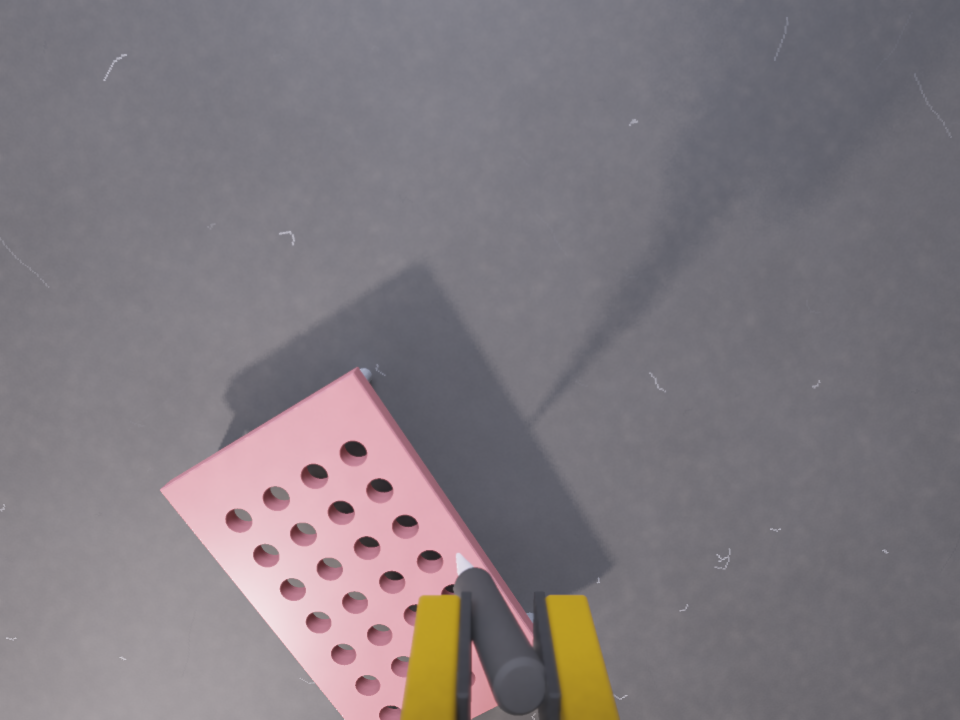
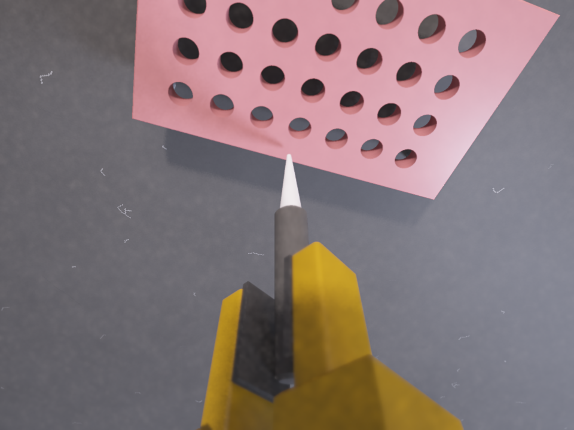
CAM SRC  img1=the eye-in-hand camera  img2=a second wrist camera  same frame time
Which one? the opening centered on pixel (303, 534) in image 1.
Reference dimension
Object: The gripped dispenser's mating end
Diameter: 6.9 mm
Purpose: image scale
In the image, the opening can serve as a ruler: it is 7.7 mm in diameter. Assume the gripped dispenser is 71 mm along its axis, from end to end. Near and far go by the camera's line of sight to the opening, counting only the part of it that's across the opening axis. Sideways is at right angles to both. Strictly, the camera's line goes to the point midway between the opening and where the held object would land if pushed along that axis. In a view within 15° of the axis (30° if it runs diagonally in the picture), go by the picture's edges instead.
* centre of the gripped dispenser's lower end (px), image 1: (458, 555)
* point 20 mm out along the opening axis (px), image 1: (281, 575)
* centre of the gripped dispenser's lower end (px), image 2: (288, 155)
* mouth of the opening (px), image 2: (408, 74)
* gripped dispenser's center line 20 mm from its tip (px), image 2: (290, 203)
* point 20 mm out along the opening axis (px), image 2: (429, 99)
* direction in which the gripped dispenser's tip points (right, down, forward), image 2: [-0.02, -0.83, 0.56]
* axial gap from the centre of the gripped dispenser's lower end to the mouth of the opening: 3.0 mm
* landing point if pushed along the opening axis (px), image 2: (288, 151)
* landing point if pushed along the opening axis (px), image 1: (458, 549)
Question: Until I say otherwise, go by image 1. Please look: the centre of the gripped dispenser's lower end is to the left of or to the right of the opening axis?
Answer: right
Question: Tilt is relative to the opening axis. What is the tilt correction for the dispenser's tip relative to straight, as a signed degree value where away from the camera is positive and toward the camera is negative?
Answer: -17°
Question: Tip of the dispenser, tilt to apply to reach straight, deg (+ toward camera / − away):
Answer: 17°
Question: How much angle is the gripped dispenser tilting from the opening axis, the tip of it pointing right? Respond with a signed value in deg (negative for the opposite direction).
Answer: -6
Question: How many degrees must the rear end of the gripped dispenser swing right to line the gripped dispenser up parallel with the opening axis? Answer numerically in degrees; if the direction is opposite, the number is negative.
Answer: -6
